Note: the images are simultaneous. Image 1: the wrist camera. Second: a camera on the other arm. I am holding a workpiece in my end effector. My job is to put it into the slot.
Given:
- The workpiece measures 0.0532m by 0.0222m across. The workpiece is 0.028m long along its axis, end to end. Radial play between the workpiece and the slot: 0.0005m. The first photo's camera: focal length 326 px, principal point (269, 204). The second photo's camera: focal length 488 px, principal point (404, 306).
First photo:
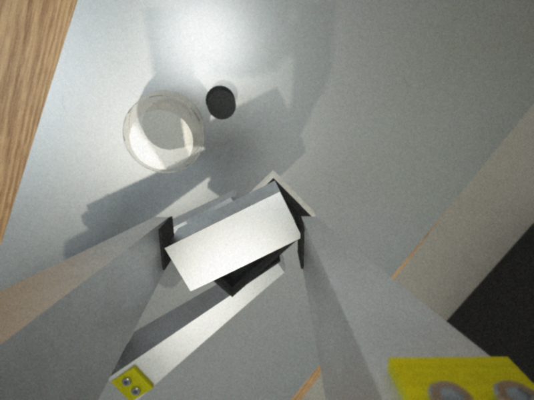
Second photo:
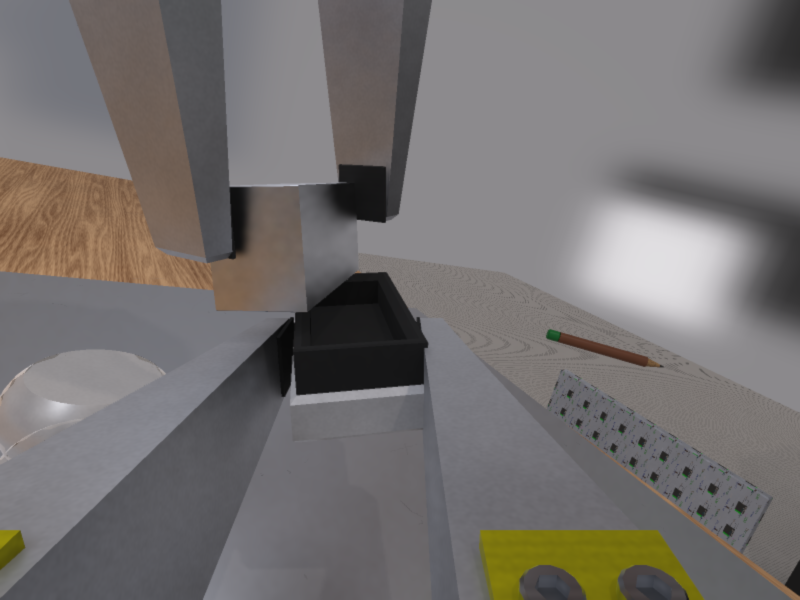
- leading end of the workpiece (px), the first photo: (236, 223)
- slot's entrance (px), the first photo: (251, 243)
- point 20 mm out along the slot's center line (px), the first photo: (249, 260)
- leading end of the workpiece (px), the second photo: (299, 287)
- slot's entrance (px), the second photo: (350, 302)
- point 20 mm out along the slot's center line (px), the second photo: (348, 232)
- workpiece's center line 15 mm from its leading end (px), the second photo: (295, 233)
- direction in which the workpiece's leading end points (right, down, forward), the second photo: [0.02, 0.97, 0.25]
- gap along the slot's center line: 4 mm
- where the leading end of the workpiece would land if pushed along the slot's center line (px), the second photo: (300, 300)
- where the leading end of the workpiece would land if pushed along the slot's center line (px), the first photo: (237, 220)

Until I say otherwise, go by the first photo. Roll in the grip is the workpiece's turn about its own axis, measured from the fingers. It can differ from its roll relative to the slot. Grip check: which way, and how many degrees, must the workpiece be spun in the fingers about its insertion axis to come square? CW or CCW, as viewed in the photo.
CW 26°

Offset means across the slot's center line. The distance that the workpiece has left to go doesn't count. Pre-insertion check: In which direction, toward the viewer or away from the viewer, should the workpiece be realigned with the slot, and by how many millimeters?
Away from the viewer, 11 mm

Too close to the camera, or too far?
Too close.

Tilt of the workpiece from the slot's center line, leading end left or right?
left

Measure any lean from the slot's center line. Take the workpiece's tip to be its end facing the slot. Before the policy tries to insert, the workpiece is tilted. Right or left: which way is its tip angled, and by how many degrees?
Left, 2 degrees

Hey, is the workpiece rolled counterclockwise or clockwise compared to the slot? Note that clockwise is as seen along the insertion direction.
clockwise

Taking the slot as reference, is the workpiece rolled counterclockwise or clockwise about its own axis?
clockwise

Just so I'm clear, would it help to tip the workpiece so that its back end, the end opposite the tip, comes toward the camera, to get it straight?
No

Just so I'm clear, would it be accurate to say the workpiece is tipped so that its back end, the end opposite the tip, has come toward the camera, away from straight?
Yes

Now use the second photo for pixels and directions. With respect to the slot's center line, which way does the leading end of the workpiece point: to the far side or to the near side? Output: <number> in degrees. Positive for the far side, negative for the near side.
-5
